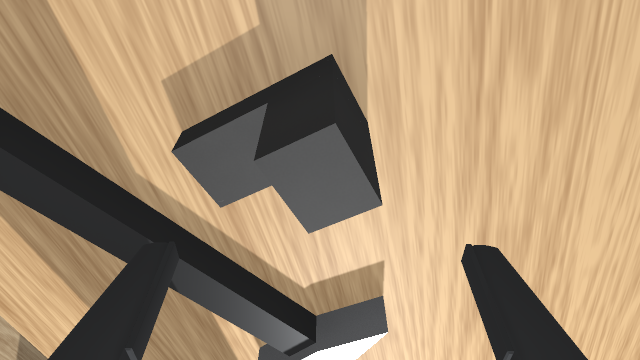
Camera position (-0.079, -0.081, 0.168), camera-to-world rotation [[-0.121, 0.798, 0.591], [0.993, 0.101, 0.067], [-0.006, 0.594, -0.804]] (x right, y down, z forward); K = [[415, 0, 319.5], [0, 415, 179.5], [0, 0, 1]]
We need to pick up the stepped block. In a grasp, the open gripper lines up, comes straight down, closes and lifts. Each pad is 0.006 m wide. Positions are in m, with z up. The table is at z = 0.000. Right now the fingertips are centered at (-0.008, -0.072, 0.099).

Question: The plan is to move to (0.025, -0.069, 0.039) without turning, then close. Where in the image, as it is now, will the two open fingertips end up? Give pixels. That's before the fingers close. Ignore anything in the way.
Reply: (236, 199) and (403, 200)

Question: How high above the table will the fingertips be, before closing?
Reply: 0.039 m

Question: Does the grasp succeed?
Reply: No

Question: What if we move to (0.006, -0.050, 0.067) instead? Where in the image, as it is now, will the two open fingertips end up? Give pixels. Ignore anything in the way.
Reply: (281, 213) and (490, 215)

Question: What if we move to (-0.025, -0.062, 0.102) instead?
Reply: (219, 208) and (541, 211)

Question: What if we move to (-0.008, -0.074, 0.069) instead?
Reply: (201, 174) and (430, 175)

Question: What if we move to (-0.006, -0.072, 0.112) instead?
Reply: (161, 300) and (475, 302)

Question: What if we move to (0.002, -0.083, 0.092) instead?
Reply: (145, 254) and (401, 256)

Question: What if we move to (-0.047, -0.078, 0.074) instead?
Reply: (171, 47) and (464, 49)
